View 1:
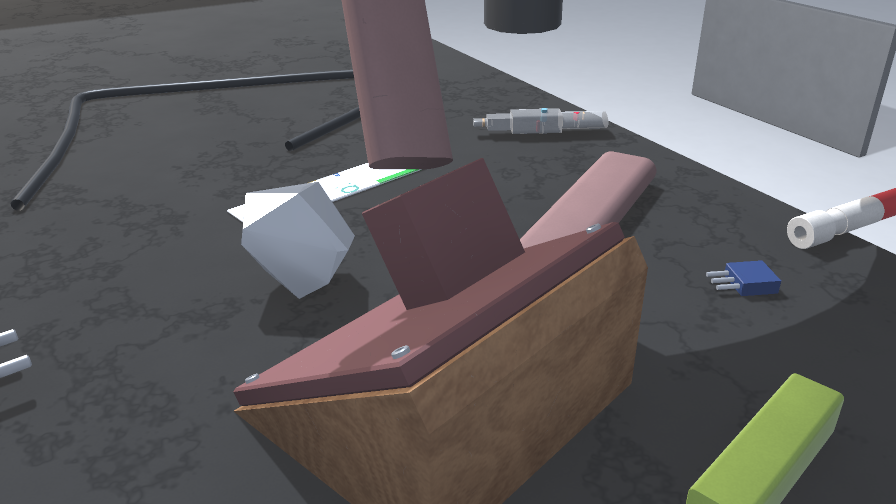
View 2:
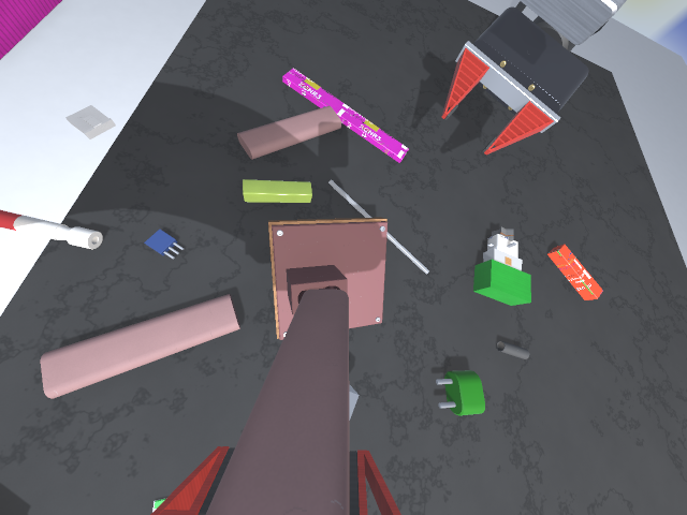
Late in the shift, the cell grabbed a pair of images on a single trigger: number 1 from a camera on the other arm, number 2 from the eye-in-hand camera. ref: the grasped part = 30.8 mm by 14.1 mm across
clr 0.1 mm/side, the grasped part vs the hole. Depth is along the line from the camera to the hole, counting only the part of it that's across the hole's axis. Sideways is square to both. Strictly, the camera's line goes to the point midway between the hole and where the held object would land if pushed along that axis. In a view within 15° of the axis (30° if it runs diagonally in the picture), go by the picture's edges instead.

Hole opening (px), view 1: (423, 184)
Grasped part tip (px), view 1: (411, 163)
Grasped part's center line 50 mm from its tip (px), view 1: (387, 18)
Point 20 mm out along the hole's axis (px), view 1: (397, 128)
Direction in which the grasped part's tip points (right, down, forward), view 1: [0.17, 0.98, -0.11]
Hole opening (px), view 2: (320, 296)
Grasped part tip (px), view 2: (325, 299)
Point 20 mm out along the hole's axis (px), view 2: (327, 309)
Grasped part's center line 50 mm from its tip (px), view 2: (315, 344)
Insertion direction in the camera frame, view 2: [-0.30, -0.25, 0.92]
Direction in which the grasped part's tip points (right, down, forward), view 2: [0.02, -0.26, 0.97]
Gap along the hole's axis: 7.7 mm
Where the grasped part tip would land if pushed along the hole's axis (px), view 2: (322, 294)
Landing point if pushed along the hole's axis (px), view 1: (421, 185)
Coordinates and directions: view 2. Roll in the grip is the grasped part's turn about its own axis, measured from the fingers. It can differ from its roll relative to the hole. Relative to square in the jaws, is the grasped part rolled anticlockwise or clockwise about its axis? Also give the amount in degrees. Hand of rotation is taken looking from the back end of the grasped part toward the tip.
0.0 degrees
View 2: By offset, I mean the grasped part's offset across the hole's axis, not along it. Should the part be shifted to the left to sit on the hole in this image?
Yes
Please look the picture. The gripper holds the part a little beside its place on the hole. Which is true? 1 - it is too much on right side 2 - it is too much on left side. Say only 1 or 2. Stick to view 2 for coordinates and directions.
1
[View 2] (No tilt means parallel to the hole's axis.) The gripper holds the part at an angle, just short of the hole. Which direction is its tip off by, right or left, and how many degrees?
Right, 16.8 degrees
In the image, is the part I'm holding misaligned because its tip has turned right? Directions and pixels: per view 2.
Yes
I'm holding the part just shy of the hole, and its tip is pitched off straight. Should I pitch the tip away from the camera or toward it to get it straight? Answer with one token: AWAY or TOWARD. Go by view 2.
TOWARD
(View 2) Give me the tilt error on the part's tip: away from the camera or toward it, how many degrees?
Away from the camera, 8.7°
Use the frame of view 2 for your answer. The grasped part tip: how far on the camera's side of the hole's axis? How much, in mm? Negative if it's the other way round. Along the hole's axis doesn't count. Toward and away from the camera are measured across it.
0.5
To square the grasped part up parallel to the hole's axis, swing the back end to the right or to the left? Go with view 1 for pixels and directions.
Left
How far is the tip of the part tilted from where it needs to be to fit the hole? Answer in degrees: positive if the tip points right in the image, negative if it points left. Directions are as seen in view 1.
-14.5°
